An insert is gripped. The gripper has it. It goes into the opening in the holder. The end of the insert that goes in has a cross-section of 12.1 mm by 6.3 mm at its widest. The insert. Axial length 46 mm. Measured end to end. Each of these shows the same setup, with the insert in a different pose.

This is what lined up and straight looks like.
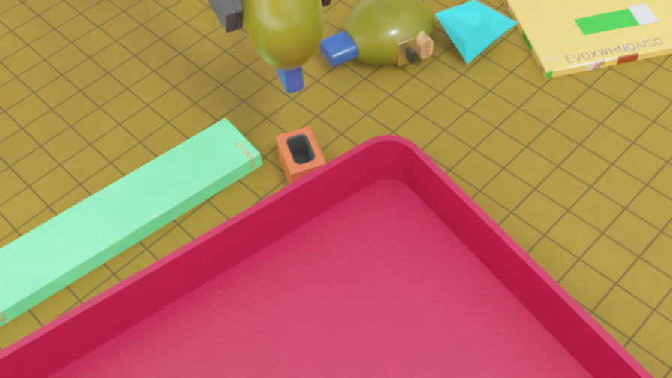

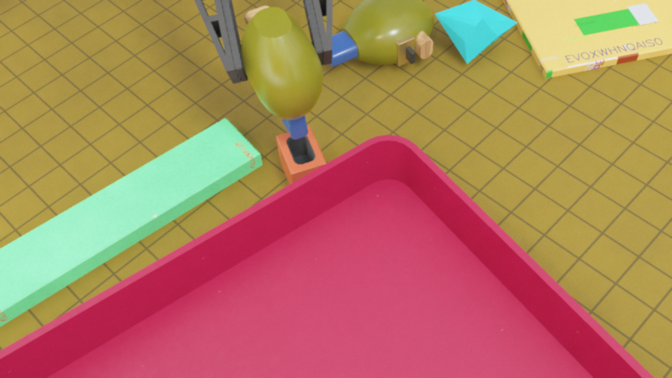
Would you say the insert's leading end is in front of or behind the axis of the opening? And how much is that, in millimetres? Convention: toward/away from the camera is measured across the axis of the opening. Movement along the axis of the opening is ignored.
3 mm behind

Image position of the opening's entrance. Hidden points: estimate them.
[300, 148]

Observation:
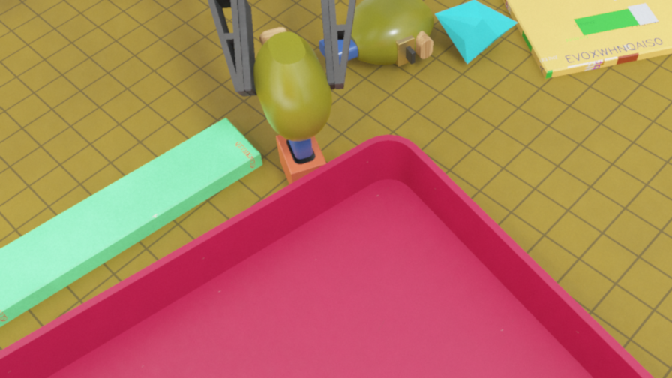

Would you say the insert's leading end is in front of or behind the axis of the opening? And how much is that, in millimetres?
0 mm

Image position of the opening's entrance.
[300, 148]

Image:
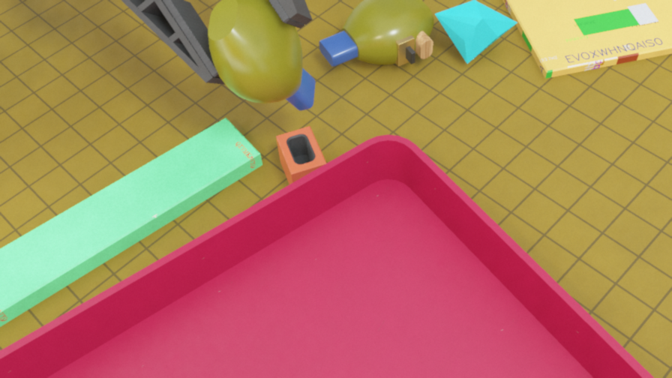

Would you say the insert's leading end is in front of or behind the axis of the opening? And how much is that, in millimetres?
7 mm behind

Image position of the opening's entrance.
[300, 148]

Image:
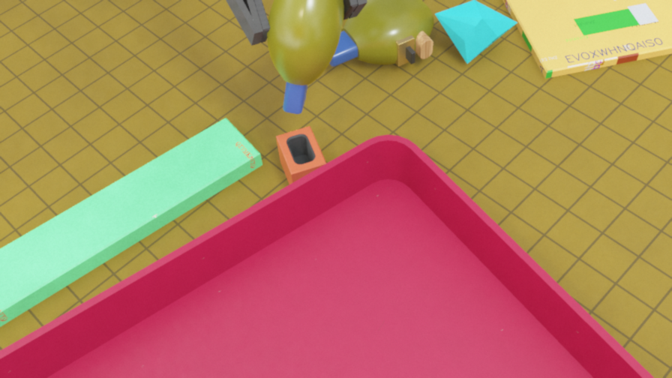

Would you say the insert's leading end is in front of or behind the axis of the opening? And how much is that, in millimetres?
0 mm

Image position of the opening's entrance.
[300, 148]

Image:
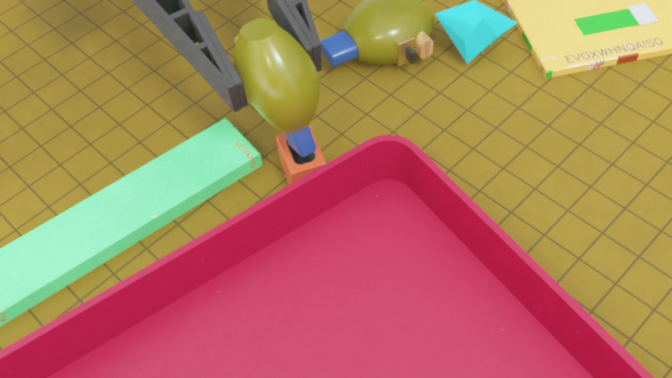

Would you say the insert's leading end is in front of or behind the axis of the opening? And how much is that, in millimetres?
5 mm in front

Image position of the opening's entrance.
[300, 148]

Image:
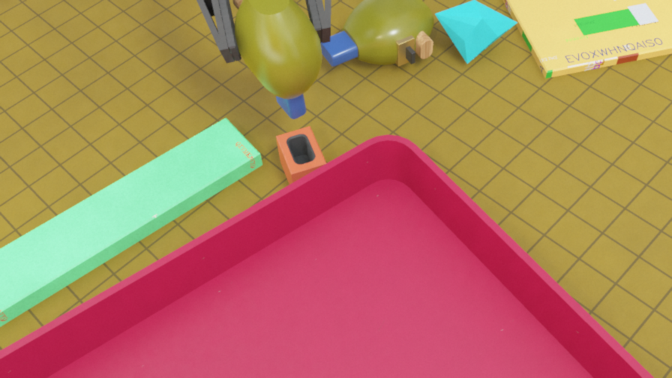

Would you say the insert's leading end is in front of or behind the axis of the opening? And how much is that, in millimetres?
7 mm behind

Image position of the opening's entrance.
[300, 148]

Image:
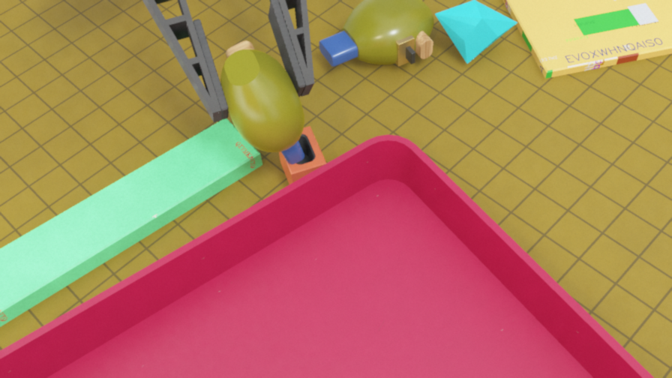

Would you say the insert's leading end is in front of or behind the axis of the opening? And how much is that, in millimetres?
1 mm in front

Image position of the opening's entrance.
[300, 148]
